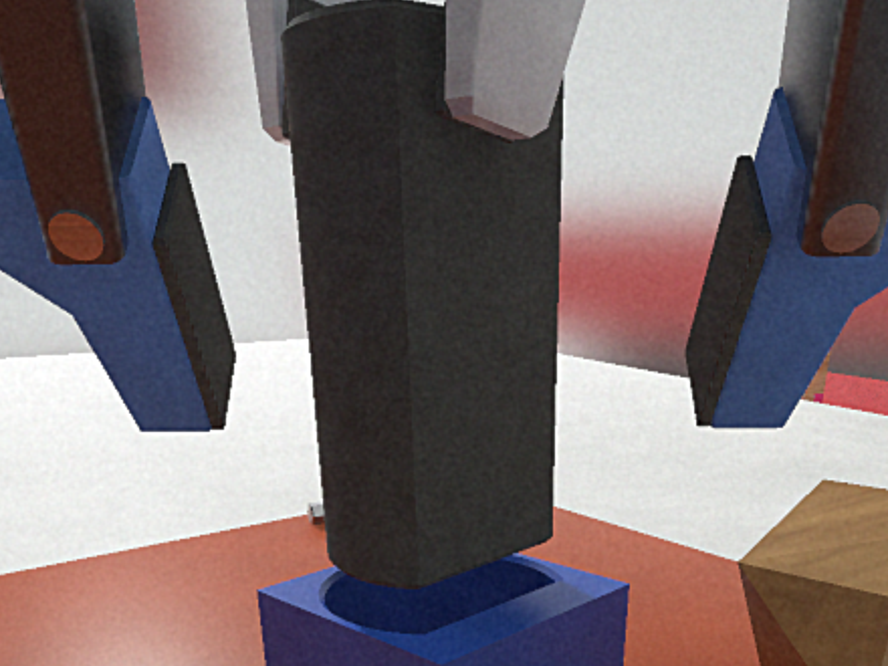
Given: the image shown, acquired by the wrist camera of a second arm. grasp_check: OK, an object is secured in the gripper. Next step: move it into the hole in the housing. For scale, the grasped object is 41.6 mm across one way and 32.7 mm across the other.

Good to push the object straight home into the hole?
Yes. It's lined up and straight, so slide it straight in.
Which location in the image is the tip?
(442, 552)
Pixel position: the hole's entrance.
(442, 586)
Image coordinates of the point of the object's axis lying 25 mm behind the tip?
(437, 410)
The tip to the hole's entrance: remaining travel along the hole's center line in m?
0.0064 m
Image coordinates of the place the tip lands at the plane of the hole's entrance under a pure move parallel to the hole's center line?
(443, 585)
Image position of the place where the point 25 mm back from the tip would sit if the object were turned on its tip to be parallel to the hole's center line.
(439, 410)
